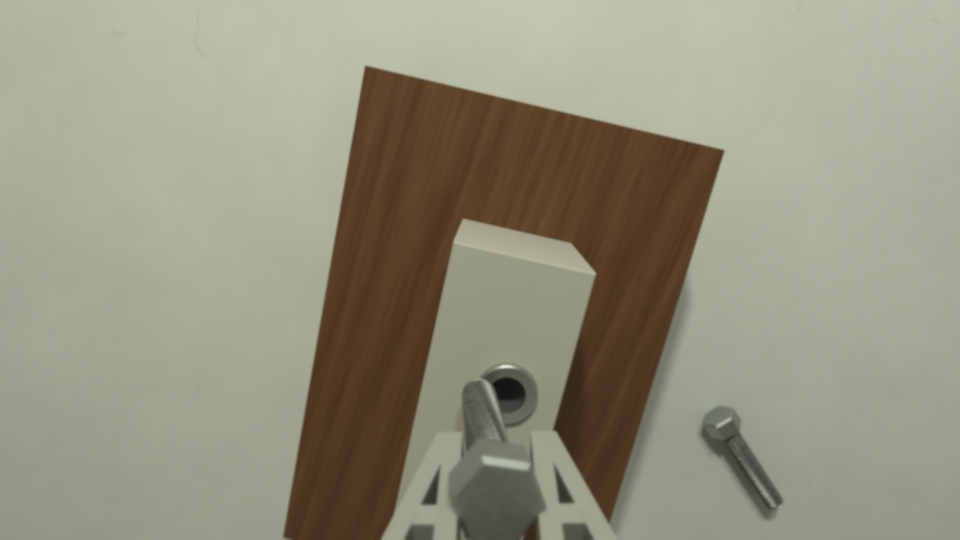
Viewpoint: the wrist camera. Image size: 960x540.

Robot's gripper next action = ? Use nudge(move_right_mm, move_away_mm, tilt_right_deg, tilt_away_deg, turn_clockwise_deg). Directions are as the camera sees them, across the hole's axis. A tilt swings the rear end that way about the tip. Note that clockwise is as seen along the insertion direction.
nudge(6.6, 2.4, -5, 7, 0)
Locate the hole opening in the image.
(506,395)
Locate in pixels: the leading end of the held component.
(478,394)
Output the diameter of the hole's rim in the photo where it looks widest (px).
39
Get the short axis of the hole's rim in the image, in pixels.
36
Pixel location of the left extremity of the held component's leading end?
(461,394)
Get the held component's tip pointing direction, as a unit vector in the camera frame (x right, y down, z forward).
[-0.07, -0.08, 0.99]
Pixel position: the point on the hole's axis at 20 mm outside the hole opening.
(509,437)
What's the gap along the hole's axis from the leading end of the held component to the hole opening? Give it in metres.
0.0046 m
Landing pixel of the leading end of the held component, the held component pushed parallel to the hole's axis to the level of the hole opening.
(478,386)
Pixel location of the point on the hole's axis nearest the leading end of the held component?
(507,404)
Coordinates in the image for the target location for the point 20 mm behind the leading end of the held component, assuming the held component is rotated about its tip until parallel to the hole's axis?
(475,438)
